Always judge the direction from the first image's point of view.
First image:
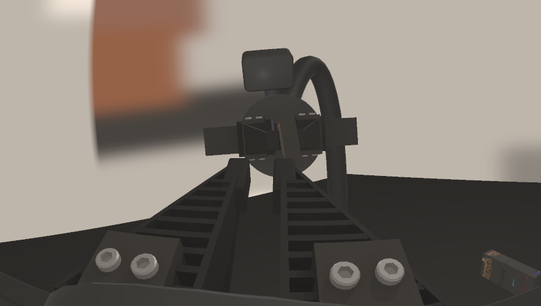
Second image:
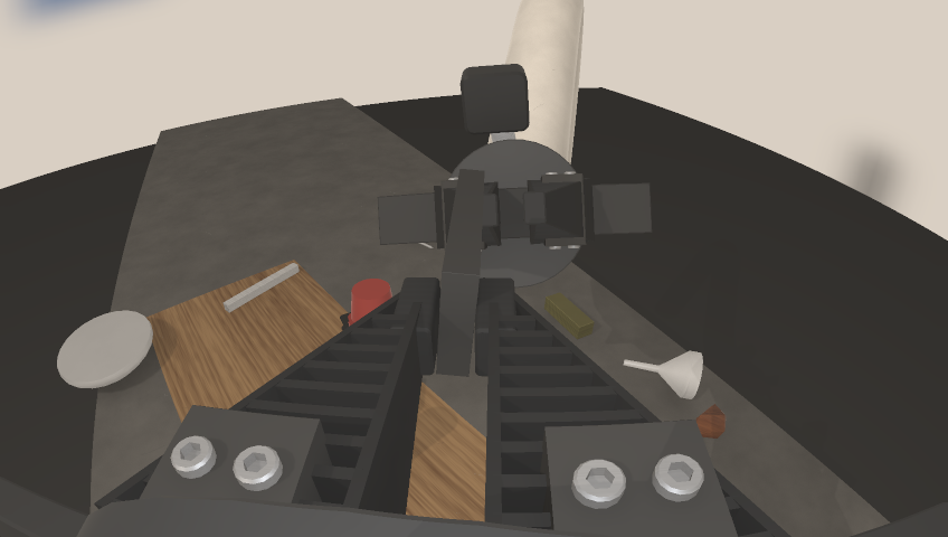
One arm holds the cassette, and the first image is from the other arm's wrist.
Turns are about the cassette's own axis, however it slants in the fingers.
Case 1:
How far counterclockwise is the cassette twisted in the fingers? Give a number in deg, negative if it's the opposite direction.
6
